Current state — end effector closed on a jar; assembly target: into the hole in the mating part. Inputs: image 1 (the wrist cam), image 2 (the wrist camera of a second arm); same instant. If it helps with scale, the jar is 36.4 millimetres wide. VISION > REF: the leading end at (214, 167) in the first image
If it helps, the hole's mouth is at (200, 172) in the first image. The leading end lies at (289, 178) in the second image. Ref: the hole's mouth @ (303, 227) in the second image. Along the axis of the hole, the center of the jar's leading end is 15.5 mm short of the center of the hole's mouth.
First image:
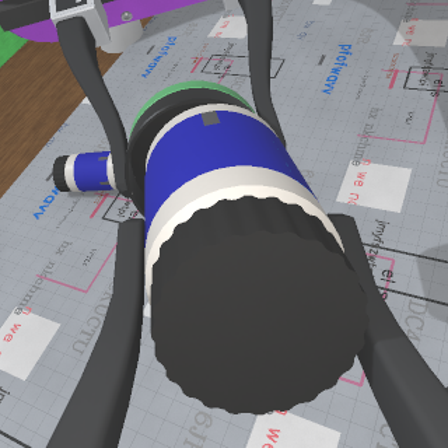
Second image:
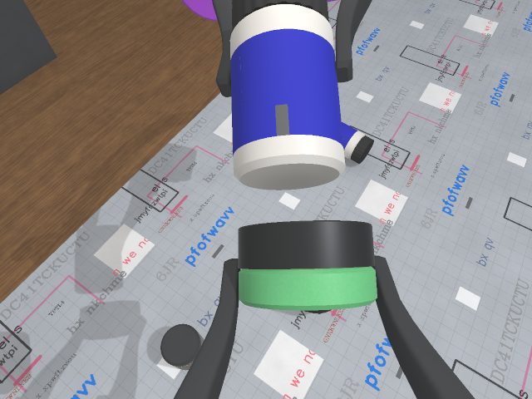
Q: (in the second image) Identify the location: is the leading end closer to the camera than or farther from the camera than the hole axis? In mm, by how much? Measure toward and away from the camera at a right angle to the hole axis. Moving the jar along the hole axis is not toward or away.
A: closer, 6.8 mm

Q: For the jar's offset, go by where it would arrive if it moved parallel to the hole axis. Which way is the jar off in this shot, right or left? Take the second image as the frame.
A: It's off to the left.

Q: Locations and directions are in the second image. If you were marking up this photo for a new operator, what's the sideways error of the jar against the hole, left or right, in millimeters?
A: Left, 4.2 mm

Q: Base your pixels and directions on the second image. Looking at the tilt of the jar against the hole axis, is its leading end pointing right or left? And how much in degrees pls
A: right, 1°

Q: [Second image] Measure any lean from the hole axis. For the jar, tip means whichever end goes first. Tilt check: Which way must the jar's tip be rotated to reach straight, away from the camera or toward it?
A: The tip must be rotated 2° away from the camera.
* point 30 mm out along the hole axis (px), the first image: (207, 218)
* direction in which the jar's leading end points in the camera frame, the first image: [-0.03, -0.30, 0.95]
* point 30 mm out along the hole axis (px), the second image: (300, 142)
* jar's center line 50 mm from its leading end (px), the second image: (281, 43)
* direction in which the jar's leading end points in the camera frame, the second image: [0.04, 0.98, -0.20]
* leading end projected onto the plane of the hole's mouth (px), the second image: (290, 226)
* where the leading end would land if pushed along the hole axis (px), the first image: (210, 147)

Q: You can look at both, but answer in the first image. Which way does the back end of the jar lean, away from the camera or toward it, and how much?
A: Away from the camera, 2 degrees.

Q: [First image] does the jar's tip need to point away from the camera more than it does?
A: yes
